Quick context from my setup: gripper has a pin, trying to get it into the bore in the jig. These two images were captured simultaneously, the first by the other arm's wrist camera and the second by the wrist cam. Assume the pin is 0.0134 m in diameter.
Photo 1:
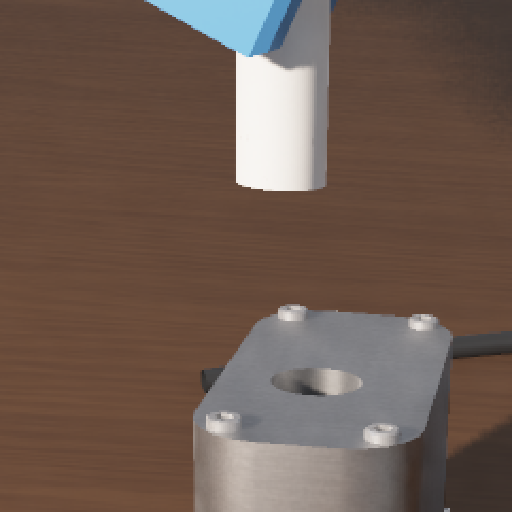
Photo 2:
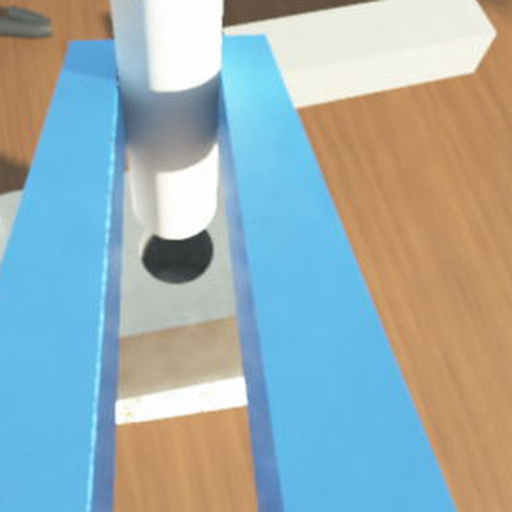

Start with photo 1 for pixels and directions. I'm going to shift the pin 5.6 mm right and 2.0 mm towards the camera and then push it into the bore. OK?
Yes. It's already straight, so go ahead.
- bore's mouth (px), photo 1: (316, 381)
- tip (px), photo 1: (280, 181)
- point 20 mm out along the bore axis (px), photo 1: (318, 253)
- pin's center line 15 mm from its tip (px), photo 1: (282, 76)
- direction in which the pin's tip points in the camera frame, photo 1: [-0.07, 0.90, 0.44]
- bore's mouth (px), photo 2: (176, 249)
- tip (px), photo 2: (174, 201)
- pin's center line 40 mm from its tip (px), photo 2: (168, 48)
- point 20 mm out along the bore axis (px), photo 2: (174, 198)
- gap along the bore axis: 30.0 mm
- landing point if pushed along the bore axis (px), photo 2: (176, 278)
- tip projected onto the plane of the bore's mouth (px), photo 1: (280, 376)
